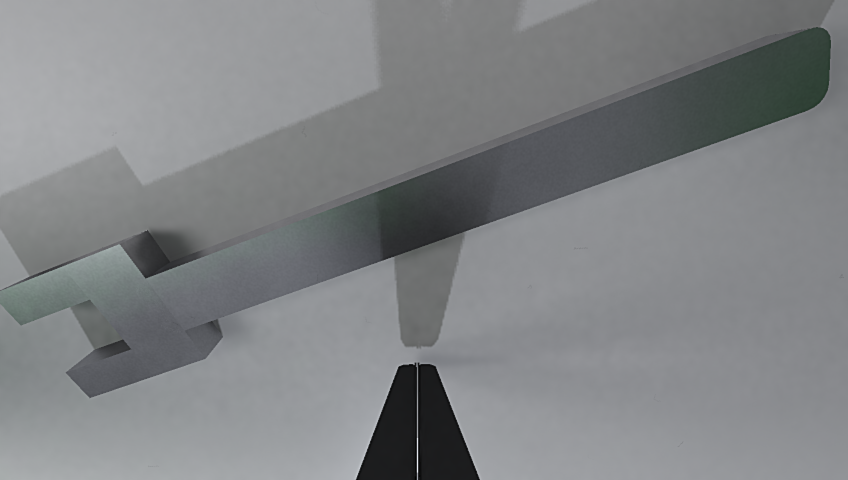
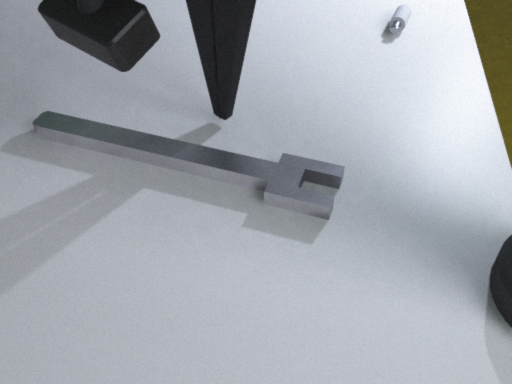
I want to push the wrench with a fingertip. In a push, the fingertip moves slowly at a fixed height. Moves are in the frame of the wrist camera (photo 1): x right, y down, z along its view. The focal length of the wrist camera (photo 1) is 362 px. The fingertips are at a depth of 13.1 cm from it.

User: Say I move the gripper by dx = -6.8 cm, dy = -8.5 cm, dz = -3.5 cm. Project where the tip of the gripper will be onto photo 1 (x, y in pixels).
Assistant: [155, 98]

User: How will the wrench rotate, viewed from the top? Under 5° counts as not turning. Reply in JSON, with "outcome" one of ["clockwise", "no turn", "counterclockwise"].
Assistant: {"outcome": "clockwise"}

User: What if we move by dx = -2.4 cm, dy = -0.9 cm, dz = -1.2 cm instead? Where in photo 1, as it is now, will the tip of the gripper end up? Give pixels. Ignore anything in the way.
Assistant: [344, 356]

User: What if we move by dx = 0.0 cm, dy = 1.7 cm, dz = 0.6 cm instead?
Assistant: [418, 411]

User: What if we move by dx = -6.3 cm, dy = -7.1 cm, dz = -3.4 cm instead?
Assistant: [180, 153]

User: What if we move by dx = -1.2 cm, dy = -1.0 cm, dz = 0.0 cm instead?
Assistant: [385, 343]

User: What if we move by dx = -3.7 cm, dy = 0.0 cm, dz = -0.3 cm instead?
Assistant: [311, 374]
